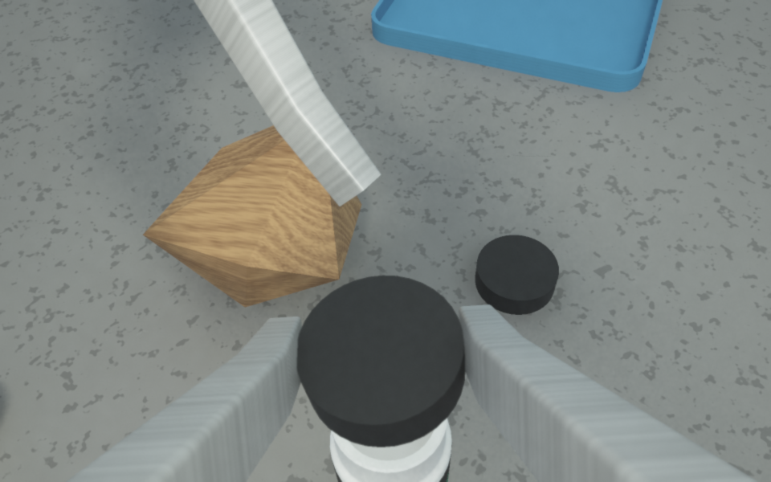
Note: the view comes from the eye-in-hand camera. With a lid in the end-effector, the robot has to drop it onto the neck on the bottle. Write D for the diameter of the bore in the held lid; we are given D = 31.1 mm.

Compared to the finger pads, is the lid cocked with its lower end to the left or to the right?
right
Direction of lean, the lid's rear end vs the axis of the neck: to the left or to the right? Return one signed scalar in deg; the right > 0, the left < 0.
-4.8
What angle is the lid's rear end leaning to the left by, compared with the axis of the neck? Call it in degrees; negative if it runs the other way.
4.8
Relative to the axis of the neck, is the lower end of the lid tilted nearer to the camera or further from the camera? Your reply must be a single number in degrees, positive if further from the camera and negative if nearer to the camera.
-1.1
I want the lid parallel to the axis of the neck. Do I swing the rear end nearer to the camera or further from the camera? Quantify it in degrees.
nearer, 1.1°
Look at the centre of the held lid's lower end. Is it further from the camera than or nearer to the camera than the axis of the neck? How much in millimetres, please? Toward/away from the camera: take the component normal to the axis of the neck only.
nearer, 2.2 mm
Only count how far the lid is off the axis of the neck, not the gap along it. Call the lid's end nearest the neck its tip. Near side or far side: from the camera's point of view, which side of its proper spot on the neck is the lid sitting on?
Near side
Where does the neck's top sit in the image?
(388, 412)
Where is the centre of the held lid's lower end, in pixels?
(385, 370)
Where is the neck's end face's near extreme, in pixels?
(392, 469)
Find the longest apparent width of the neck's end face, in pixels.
113 px
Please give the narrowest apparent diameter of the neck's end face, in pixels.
106 px
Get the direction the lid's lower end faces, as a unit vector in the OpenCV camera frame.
[0.12, 0.63, 0.77]
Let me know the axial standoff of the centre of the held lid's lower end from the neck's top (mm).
27.2 mm
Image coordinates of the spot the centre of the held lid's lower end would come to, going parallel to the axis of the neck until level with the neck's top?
(389, 421)
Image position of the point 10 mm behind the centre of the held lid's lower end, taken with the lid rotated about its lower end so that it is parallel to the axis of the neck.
(383, 347)
